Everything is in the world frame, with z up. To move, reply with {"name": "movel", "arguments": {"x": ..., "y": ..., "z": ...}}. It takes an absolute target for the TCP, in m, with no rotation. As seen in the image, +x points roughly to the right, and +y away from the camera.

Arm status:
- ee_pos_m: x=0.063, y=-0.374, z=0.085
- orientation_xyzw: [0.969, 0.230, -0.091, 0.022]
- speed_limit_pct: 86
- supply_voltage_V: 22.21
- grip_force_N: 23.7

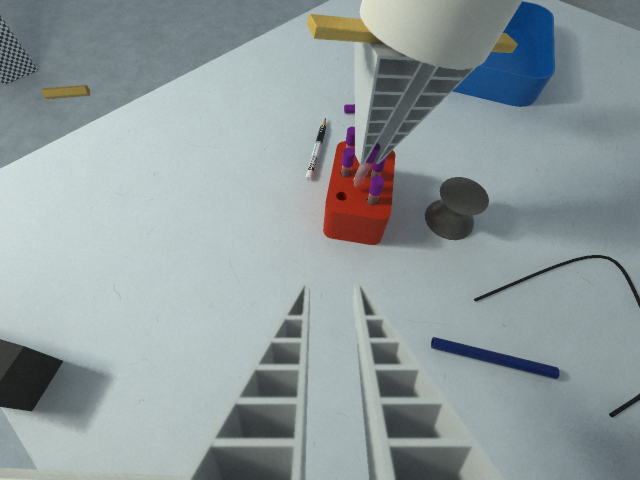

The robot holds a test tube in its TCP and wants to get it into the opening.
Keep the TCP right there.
{"name": "movel", "arguments": {"x": 0.063, "y": -0.374, "z": 0.085}}

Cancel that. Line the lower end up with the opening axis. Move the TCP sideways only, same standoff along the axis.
{"name": "movel", "arguments": {"x": 0.053, "y": -0.382, "z": 0.085}}
